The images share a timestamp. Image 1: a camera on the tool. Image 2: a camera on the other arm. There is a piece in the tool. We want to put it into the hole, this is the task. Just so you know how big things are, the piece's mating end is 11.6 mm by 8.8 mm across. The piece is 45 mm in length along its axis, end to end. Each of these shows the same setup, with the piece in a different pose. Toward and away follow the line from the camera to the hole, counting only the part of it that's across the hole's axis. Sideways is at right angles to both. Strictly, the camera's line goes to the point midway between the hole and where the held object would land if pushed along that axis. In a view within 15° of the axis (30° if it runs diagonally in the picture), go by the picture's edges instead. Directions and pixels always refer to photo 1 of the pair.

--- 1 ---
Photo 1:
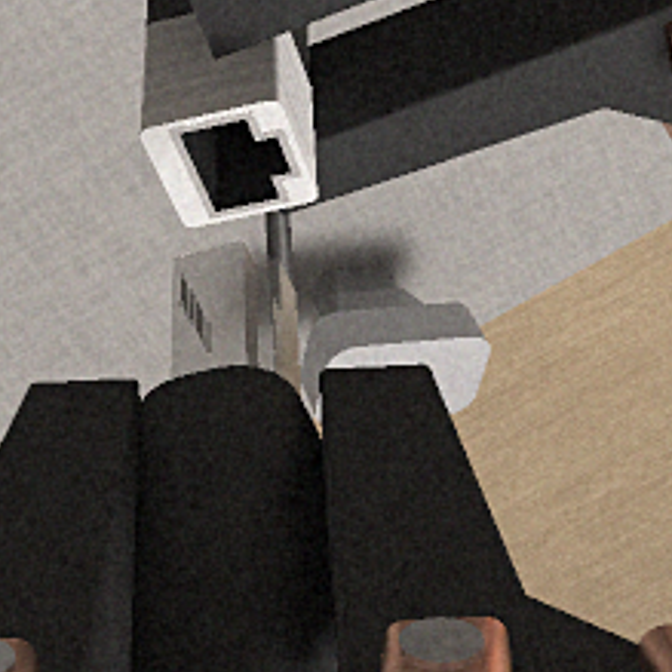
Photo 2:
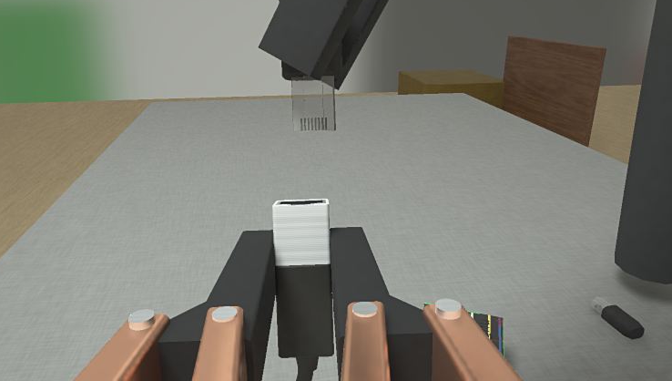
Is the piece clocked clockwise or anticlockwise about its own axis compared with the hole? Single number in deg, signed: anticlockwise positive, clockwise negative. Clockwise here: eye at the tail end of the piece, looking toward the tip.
+2
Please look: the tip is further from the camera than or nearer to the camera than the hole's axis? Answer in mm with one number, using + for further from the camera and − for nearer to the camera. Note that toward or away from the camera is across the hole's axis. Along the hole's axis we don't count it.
-4.6
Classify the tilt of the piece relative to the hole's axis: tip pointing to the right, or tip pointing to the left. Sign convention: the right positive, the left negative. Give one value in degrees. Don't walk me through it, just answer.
-1
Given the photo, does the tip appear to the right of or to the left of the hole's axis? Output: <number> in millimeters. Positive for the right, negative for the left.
-0.1
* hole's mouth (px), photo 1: (230, 166)

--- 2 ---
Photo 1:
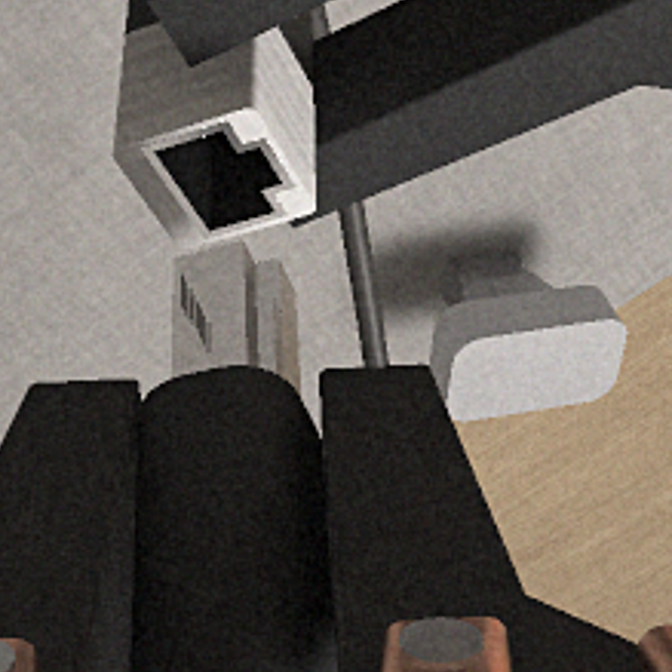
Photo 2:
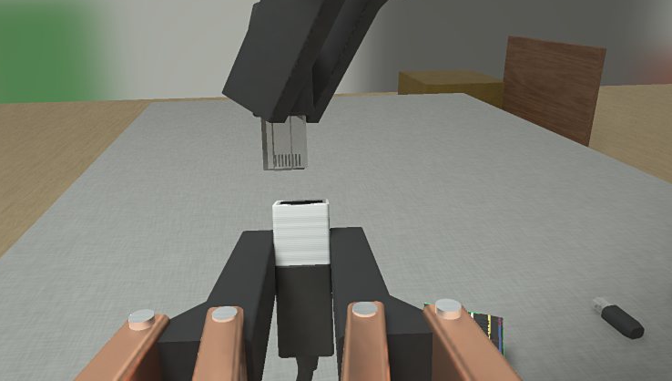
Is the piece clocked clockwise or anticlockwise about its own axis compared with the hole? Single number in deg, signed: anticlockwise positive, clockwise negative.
-6
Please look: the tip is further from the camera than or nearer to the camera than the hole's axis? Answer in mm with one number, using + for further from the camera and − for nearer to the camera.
+3.6
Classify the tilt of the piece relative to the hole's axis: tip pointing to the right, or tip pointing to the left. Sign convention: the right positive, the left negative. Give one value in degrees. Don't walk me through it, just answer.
-2
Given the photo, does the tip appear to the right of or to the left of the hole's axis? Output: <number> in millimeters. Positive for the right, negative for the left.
+1.6
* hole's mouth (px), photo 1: (215, 182)

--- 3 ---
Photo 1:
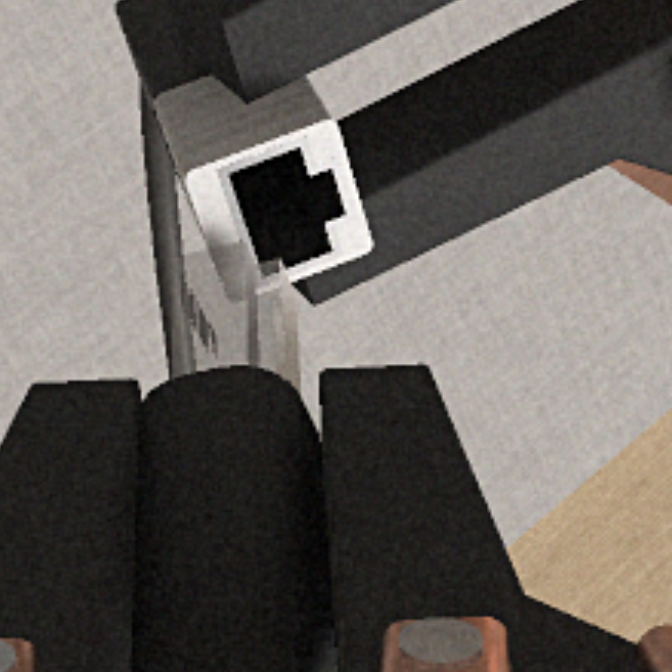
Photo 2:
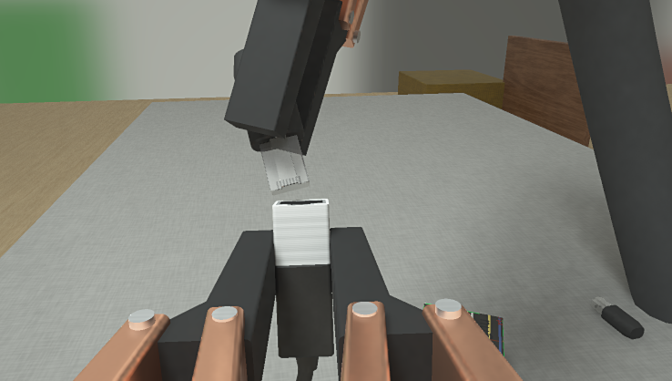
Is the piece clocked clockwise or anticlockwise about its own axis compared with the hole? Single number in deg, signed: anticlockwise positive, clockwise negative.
+4
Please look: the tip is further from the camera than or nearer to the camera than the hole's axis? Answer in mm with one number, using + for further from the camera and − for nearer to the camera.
+2.7
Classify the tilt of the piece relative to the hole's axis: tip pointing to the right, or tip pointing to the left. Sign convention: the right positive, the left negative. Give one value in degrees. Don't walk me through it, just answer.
+17
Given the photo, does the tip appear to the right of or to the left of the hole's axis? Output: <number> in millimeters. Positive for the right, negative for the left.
-7.1
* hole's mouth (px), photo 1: (281, 213)

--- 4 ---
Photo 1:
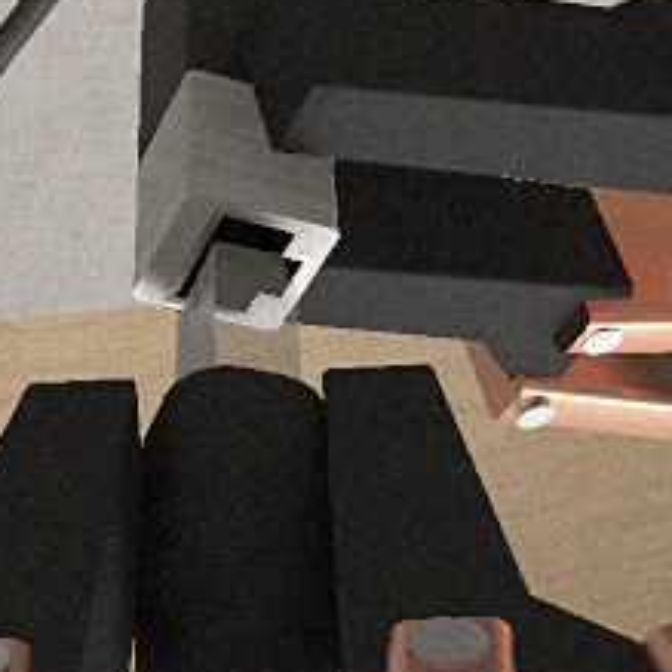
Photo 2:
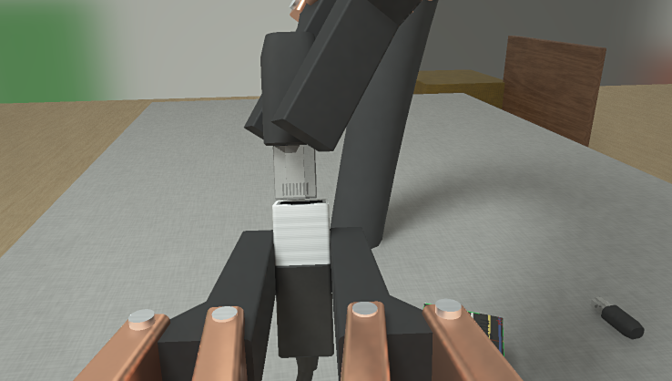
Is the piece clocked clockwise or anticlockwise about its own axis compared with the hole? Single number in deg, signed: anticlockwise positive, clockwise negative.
+4
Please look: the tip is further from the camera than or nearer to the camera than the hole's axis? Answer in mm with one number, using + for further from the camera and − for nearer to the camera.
+1.4
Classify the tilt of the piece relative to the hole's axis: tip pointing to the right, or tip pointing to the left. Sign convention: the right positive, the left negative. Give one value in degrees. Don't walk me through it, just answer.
0
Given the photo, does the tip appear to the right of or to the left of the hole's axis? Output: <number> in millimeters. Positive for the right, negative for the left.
-0.5
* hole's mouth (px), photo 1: (234, 265)
